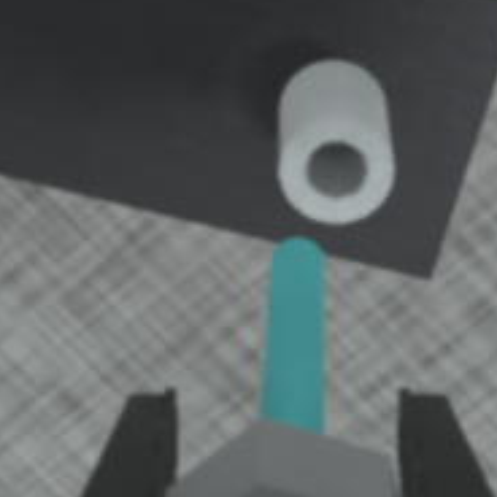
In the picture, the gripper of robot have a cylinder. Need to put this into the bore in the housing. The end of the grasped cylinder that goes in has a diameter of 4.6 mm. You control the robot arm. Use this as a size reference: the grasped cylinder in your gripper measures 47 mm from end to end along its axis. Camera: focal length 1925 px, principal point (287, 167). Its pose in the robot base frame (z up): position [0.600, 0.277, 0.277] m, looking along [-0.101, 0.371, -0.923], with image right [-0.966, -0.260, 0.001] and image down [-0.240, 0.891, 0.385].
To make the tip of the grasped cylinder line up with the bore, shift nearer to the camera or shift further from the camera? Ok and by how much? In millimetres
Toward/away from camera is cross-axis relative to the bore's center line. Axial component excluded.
Nearer, 0.9 mm
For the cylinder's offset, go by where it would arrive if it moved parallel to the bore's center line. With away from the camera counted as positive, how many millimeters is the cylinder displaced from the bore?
0.9 mm
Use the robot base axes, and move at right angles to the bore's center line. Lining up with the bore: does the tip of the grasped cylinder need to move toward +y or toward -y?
-y
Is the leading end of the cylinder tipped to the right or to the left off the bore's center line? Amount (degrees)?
Right, 1 deg
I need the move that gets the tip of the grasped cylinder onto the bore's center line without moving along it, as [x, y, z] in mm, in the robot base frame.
[-3.4, -1.9, 0.0]
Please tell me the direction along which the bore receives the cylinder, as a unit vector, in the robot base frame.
[0.00, 0.00, -1.00]
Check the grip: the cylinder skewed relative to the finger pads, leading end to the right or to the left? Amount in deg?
Right, 1 deg
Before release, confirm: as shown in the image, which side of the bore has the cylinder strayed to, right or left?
Left
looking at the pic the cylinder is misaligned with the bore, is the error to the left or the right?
to the left
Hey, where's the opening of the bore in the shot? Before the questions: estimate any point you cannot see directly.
(336, 170)
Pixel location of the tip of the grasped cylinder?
(297, 262)
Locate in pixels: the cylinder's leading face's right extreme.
(324, 262)
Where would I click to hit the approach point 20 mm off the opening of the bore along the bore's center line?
(342, 263)
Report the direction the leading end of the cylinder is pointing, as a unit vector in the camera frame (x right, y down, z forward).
[0.02, -0.39, 0.92]
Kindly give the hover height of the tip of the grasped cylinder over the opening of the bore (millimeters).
17.8 mm
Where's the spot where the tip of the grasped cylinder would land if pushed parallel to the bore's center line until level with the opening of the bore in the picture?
(296, 180)
